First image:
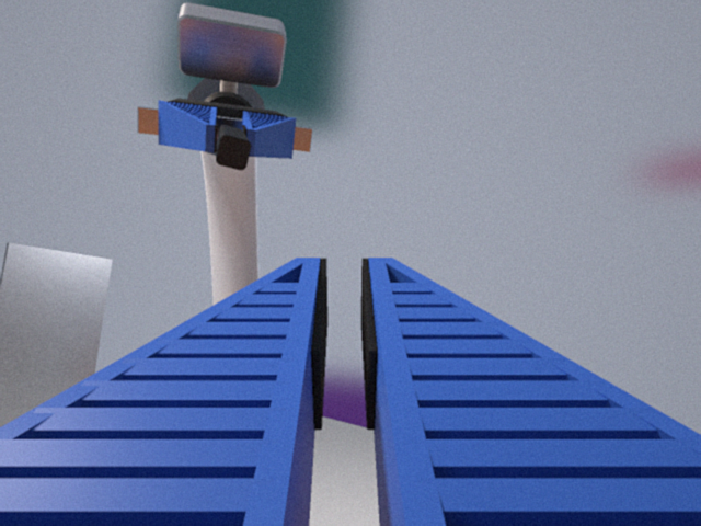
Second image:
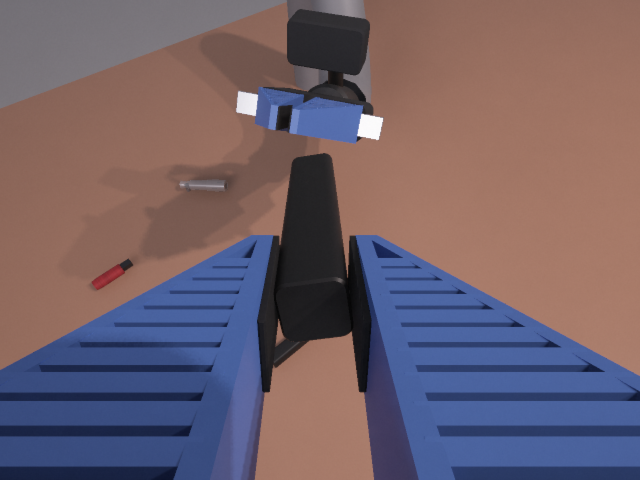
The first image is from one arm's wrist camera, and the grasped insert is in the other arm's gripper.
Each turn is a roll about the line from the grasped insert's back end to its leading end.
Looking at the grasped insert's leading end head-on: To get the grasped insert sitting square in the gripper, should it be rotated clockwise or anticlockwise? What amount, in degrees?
9 deg anticlockwise
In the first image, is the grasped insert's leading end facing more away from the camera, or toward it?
toward
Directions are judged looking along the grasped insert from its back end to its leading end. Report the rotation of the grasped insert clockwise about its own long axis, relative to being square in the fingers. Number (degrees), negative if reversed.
-9
